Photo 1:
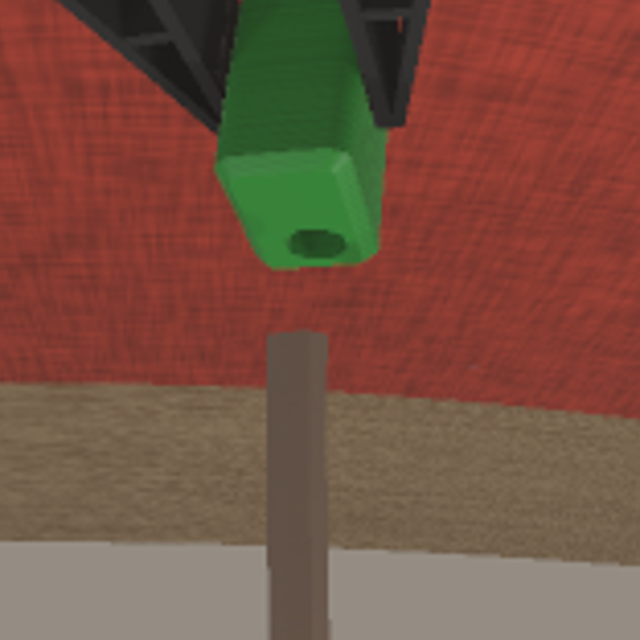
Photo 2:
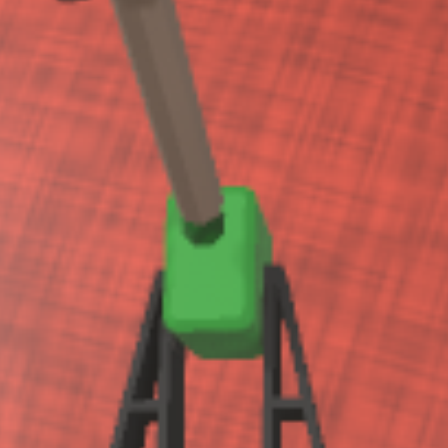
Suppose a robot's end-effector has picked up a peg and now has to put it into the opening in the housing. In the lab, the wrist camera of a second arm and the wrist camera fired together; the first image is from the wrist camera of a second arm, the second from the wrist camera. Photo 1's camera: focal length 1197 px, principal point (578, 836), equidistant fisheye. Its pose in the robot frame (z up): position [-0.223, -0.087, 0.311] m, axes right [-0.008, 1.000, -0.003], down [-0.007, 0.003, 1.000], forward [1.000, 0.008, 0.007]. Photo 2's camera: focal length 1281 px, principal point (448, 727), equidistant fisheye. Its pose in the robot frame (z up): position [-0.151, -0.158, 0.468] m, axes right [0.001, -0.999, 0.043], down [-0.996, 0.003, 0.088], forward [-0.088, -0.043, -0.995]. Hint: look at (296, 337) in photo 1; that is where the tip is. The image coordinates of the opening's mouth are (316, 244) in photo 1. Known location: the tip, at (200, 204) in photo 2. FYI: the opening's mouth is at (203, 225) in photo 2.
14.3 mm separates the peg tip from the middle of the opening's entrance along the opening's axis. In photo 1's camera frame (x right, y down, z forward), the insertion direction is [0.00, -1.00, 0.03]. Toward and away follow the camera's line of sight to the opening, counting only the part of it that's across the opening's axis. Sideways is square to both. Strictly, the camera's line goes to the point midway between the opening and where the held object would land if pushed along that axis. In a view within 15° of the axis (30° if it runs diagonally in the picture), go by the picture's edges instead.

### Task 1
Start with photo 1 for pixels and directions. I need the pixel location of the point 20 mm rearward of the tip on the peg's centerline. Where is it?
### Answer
(296, 485)
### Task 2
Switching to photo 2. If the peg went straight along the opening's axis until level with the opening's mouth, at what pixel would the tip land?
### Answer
(211, 224)
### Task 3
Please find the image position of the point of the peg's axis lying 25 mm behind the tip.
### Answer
(178, 129)
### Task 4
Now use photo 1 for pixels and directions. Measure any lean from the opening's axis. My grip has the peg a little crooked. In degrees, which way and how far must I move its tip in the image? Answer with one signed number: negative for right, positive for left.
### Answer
-4°
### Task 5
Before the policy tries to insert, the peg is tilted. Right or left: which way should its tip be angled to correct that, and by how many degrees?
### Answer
Right, 4 degrees
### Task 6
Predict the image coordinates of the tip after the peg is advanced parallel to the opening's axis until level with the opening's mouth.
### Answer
(305, 245)
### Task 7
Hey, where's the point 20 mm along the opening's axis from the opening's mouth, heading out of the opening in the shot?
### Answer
(305, 375)
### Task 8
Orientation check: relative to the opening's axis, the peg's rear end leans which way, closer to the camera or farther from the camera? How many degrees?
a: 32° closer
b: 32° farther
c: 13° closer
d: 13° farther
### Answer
d
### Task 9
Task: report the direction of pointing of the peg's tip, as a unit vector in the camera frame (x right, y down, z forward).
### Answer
[0.00, -0.98, -0.21]
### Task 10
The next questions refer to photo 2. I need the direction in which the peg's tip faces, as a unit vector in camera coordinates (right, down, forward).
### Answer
[-0.03, 0.12, 0.99]
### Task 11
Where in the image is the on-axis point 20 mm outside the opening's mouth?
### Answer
(187, 196)
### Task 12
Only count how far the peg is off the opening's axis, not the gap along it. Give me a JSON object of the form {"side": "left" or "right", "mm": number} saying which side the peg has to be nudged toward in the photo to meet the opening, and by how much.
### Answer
{"side": "left", "mm": 1}
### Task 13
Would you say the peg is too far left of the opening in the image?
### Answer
No
